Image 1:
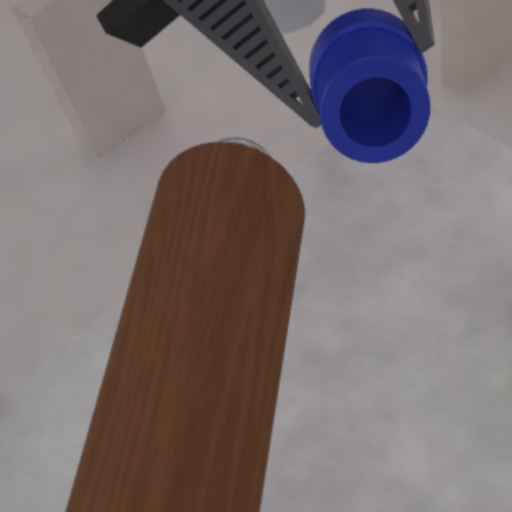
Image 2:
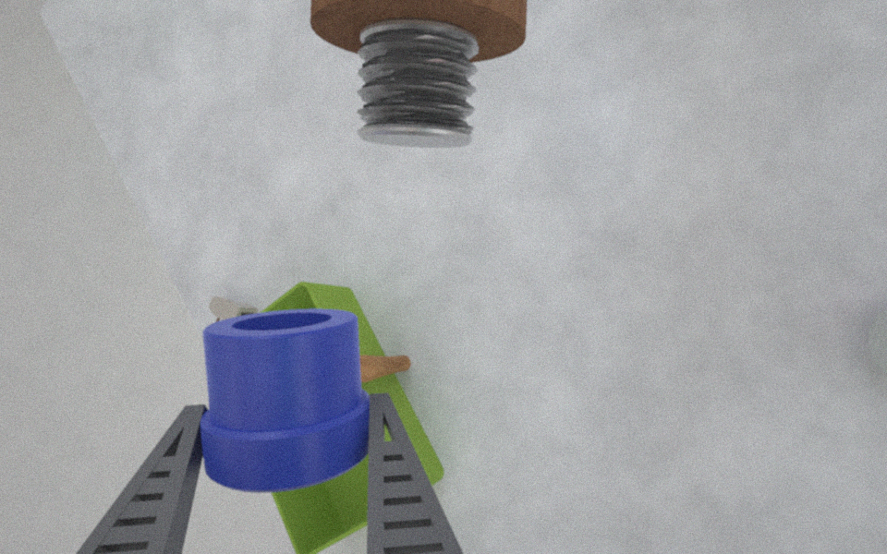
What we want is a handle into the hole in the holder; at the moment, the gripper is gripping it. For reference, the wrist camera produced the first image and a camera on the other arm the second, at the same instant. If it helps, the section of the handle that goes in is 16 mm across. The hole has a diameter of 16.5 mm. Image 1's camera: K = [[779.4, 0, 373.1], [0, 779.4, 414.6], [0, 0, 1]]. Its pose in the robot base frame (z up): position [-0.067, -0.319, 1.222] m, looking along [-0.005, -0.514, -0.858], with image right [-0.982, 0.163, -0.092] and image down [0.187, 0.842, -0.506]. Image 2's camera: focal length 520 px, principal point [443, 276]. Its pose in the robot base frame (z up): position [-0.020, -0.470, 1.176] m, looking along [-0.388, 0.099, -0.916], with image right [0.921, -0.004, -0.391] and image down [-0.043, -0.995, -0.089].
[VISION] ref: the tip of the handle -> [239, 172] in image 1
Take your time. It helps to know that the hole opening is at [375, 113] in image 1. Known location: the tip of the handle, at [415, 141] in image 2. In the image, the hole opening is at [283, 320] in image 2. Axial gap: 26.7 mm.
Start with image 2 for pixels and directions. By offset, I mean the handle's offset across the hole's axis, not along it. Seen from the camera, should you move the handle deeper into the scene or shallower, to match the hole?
Deeper

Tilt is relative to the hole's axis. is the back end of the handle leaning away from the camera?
no

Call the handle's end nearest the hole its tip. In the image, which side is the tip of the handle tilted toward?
Left

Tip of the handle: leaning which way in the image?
Left
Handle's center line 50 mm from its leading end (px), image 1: [203, 341]
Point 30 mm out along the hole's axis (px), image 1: [390, 183]
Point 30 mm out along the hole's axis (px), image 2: [270, 143]
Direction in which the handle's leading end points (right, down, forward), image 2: [-0.05, 0.99, 0.14]
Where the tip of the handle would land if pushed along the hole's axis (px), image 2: [423, 335]
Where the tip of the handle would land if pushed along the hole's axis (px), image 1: [241, 109]

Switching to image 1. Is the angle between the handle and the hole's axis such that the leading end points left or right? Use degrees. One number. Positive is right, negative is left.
+6

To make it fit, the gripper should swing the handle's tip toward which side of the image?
Left
